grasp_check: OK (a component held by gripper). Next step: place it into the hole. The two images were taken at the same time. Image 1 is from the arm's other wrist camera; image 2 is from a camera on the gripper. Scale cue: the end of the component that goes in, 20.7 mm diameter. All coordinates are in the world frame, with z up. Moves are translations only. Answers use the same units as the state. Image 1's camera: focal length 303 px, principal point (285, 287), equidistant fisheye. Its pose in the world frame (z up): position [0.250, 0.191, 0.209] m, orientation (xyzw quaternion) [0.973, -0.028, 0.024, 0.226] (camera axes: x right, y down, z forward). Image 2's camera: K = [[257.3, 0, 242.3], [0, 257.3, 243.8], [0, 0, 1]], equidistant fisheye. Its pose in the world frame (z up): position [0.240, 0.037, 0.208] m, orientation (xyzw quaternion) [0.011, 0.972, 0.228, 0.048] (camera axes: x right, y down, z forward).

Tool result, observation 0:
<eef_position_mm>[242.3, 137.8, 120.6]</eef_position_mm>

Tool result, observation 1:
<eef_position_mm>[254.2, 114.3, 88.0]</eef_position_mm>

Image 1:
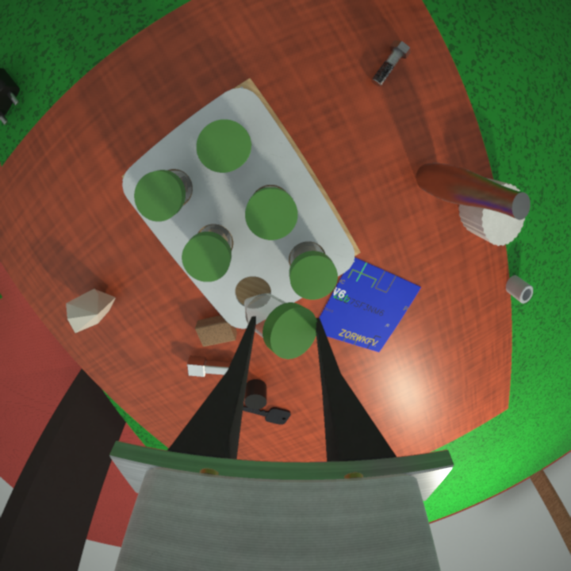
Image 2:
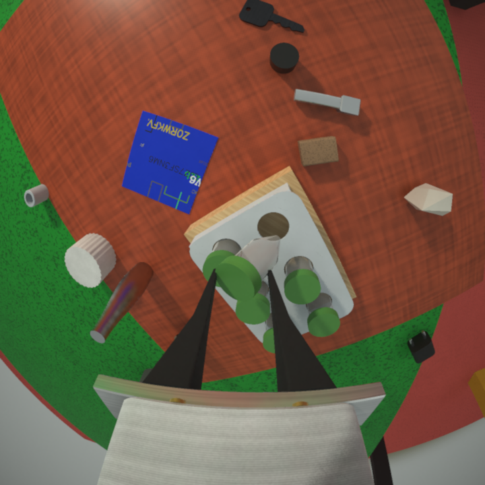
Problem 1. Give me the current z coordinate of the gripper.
88.0 mm
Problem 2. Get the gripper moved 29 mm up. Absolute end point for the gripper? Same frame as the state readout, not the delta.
[254.2, 114.3, 117.0]
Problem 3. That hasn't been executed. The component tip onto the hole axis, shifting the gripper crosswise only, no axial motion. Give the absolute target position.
[256.2, 112.5, 88.0]
